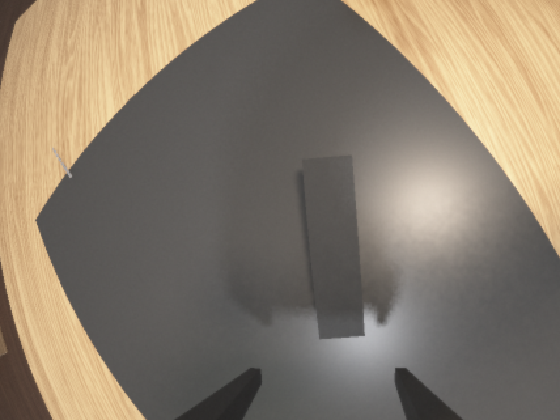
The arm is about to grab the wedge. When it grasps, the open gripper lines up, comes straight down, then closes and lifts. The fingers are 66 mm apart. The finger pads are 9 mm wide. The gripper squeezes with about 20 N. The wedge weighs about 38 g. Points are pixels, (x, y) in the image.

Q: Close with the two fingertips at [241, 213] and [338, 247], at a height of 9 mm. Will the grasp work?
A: No
